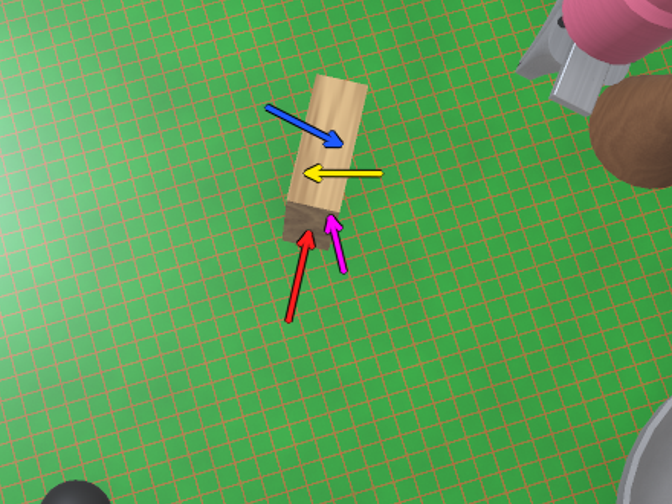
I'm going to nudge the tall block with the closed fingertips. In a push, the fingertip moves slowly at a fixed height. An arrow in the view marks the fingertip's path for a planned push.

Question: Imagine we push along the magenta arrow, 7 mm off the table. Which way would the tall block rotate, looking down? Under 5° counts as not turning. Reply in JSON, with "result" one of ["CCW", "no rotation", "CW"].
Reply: {"result": "CW"}
